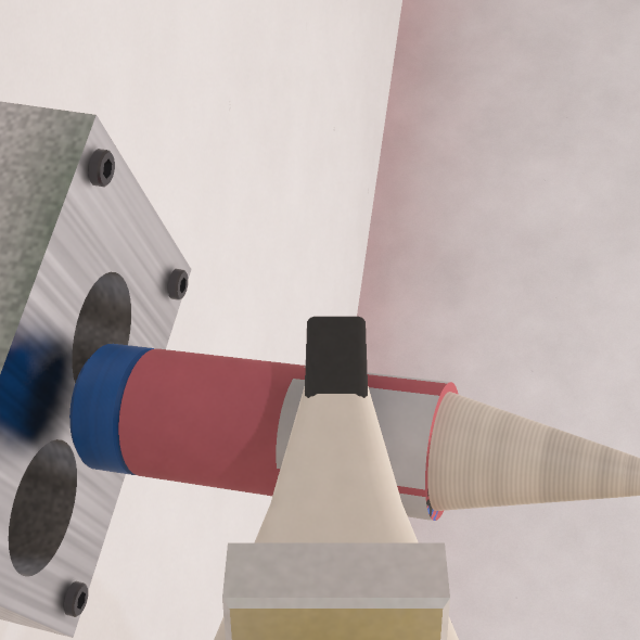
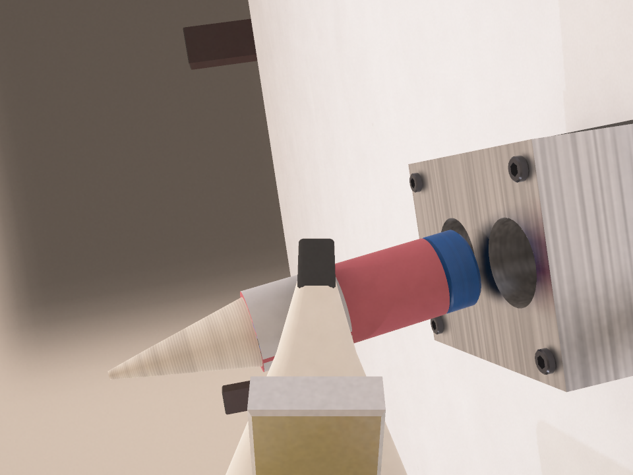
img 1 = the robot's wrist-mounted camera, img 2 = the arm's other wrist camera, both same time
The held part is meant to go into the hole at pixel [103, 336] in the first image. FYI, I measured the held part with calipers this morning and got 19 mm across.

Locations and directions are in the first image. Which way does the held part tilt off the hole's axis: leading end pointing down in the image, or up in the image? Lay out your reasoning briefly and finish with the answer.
Leading end at (99, 405)
50 mm back along its center line: (421, 448)
If it were straight, that would be at (424, 471)
The difference has a component of 22.5 px up in the image
At about 7.24 px/mm, that's 22.5 / 7.24 = 3.1 mm
Its tail end leans asin(3.1 / 50) = 4° that way, so its leading end points down in the image
Final answer: Down

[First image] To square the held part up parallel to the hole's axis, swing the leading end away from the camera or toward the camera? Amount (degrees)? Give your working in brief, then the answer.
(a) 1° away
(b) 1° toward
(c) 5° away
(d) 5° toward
If it were straight, the held part would be seen about 66° from end-on
It's seen about 61° from end-on
Its tail end leans 66 - 61 = 5° toward the camera, so its leading end points away from the camera
Final answer: d

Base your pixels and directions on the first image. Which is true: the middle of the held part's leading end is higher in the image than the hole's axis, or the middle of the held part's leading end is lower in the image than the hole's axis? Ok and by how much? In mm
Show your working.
Leading end at (99, 405), hole at (103, 336)
Gap along the axis ≈ 3.7 mm
Pushed straight in, it lands at (77, 401)
Its miss has a component of 68.3 px down in the image
Scale that way ≈ 6.56 px/mm
Offset = 68.3 / 6.56 = 10.4 mm
Final answer: Lower, 10.4 mm

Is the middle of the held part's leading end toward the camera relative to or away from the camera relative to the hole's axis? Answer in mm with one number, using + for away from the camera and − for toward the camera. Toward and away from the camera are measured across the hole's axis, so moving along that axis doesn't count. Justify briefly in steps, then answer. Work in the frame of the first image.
The first image: leading end at (99, 405), hole at (103, 336)
The second image: leading end at (463, 266), hole at (457, 256)
Let g be the gap along the axis, d the offset away from the first image's camera, and s the offset downward in the first image
s ≈ 10.4 mm
In the first image it looks 1.5 mm out along the axis: 0.91 g + 0.41 d - 0.01 s = 1.5
In the second image it looks 2.6 mm across the axis (down is positive): -0.99 d - 0.16 s = 2.6
Solving: g = 3.7 mm, d = -4.3 mm
Final answer: -4.3

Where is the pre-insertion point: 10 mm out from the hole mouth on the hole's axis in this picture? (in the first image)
(162, 347)

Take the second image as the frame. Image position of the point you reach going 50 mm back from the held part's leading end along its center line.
(265, 327)

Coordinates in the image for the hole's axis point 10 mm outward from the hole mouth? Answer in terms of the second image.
(421, 263)

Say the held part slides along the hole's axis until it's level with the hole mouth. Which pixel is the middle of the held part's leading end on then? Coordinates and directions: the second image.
(477, 263)
